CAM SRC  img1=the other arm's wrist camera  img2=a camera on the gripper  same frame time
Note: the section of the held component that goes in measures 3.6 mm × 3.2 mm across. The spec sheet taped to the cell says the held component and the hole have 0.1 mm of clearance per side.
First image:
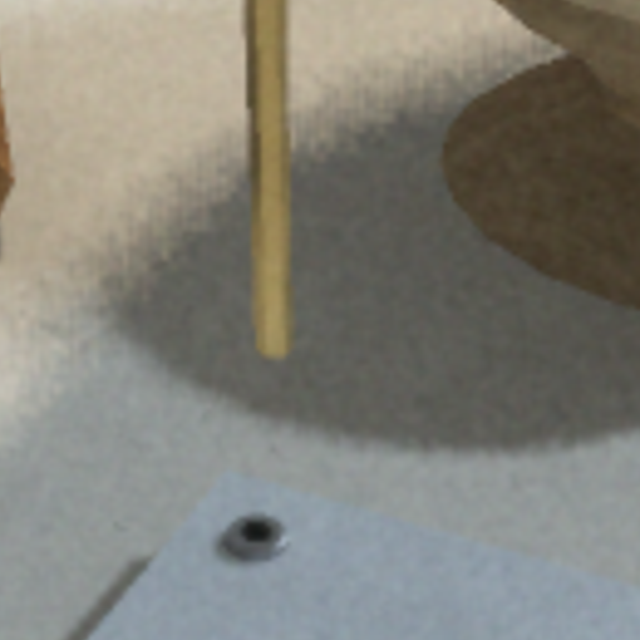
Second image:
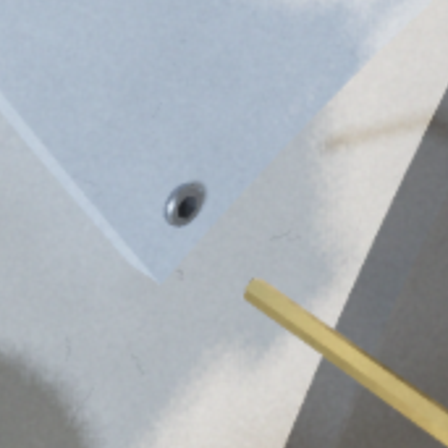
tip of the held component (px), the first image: [274, 350]
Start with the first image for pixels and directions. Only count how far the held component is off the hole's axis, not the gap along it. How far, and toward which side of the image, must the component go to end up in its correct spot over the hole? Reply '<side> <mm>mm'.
left 2.2mm
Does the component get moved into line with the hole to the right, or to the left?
left
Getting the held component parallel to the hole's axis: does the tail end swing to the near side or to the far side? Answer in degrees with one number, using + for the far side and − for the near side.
-2
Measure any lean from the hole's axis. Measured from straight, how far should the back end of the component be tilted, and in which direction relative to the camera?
2°, toward the camera
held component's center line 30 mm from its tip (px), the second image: [417, 405]
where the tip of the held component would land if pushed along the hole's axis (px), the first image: [276, 506]
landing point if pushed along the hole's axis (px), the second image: [164, 232]
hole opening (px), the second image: [187, 207]
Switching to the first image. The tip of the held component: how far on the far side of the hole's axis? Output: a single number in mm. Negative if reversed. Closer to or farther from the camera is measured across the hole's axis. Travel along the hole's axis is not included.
4.3
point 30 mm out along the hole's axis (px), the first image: [248, 272]
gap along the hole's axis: 19.1 mm
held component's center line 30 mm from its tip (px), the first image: [266, 35]
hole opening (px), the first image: [256, 531]
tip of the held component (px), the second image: [252, 288]
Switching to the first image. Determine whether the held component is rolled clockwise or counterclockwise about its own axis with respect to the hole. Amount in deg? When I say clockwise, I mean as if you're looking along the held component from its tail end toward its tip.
Hard to tell from this view: somewhere between 4° clockwise and 29° counterclockwise. I'd look again from closer, or from another side.
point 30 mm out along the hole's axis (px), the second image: [333, 296]
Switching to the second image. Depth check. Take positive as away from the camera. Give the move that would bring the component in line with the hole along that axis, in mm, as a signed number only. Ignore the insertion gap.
+1.3
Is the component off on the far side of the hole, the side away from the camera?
No
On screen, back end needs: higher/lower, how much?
Higher, 2°
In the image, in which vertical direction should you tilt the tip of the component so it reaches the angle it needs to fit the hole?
Down
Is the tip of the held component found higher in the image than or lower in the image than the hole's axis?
lower
